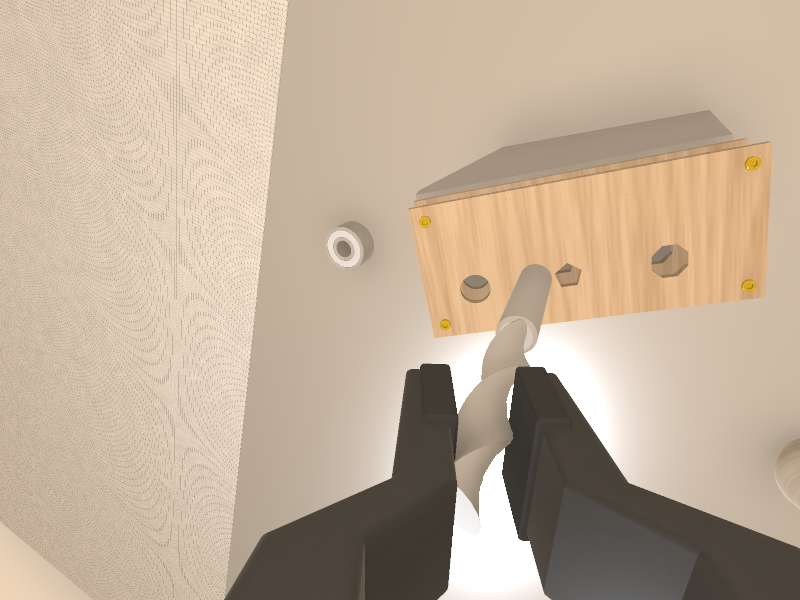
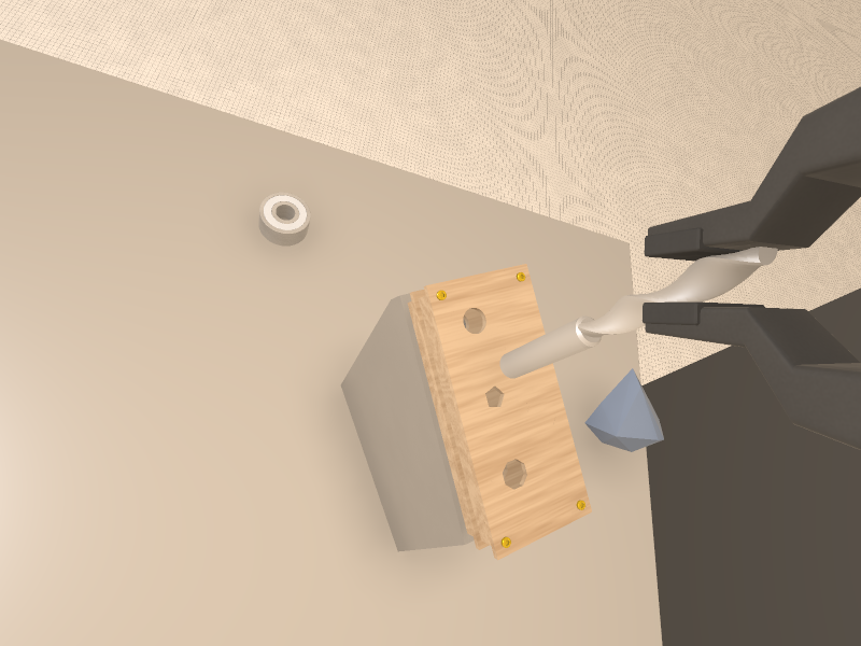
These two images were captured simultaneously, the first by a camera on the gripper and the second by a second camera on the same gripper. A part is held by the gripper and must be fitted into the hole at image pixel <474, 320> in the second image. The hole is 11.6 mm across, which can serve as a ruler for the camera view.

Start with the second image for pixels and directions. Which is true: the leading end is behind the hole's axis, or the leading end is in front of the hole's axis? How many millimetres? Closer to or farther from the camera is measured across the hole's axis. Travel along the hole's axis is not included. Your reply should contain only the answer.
behind, 6.9 mm
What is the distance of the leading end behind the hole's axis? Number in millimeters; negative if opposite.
6.9
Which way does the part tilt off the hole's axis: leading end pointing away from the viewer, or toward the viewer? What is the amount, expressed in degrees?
toward, 2°
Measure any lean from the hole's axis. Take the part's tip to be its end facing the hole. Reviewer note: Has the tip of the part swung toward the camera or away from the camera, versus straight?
The tip has swung 2° toward the camera.
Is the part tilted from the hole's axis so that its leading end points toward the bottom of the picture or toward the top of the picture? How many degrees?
down, 11°
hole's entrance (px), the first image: x=475, y=289
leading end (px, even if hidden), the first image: x=535, y=278
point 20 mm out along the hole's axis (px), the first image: x=474, y=309
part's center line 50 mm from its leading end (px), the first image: x=516, y=335
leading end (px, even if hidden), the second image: x=509, y=366
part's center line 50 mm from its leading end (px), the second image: x=589, y=331
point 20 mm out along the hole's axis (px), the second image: x=499, y=314
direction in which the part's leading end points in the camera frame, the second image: [-0.41, 0.31, 0.86]
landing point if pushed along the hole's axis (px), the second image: x=496, y=367
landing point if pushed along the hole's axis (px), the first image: x=533, y=269
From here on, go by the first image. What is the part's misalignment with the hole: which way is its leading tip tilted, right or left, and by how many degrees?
Right, 11 degrees
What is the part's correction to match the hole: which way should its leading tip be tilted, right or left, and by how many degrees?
Left, 11 degrees
